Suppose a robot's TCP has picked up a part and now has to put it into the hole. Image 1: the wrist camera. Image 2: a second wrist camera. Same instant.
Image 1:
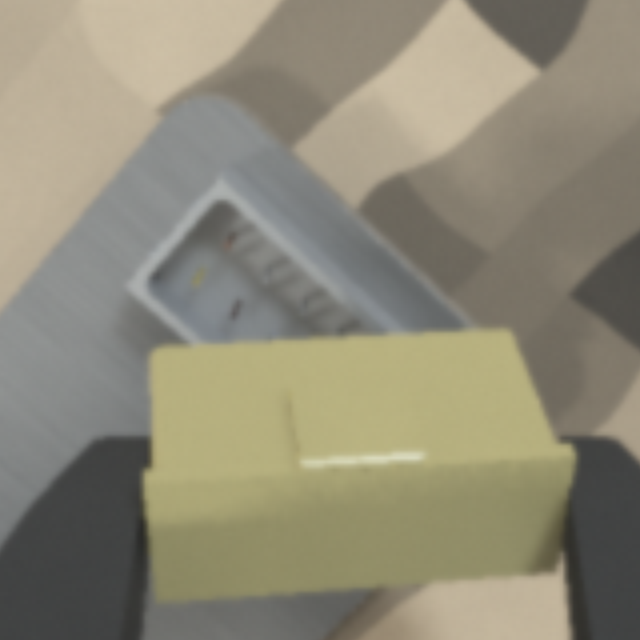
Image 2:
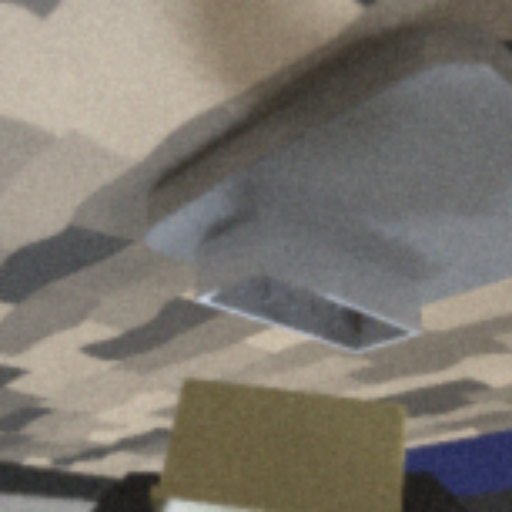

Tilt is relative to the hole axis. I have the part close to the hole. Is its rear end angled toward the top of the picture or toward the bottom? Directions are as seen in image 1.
Bottom
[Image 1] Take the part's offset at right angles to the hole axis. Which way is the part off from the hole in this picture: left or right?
right
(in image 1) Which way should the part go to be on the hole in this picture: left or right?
left
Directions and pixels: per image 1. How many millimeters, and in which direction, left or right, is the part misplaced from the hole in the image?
4 mm, right
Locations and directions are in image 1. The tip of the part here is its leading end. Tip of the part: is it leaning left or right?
Left.
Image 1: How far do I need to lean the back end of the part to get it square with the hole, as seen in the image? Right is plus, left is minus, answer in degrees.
-7°
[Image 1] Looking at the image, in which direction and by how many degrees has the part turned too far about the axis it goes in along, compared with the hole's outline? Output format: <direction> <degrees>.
counterclockwise 43
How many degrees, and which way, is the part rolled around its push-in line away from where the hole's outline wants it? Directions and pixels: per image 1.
43° counterclockwise.
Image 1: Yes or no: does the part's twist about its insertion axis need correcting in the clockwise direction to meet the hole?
Yes
